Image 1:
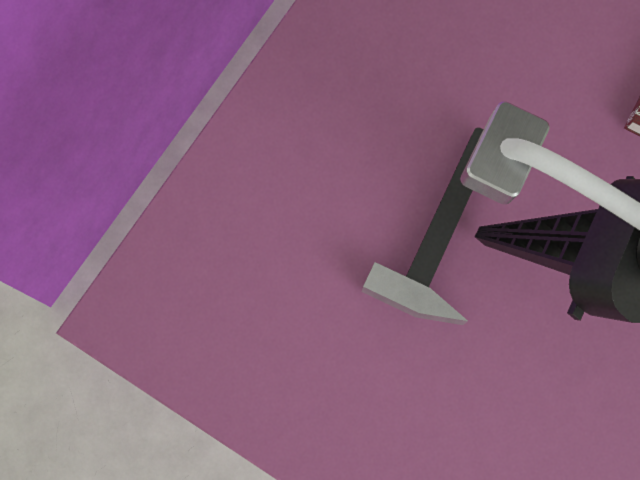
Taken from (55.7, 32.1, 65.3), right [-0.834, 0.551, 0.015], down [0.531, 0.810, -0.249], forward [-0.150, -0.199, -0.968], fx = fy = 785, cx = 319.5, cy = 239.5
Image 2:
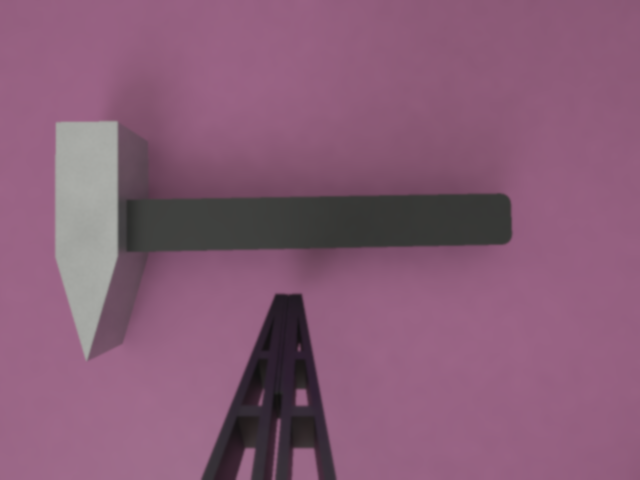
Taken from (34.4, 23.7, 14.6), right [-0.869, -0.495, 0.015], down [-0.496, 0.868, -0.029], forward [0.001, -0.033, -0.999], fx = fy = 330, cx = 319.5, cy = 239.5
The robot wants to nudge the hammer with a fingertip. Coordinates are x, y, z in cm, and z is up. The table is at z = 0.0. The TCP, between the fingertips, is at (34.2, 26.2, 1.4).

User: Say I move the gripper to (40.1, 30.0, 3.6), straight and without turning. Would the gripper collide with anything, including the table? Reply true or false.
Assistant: false
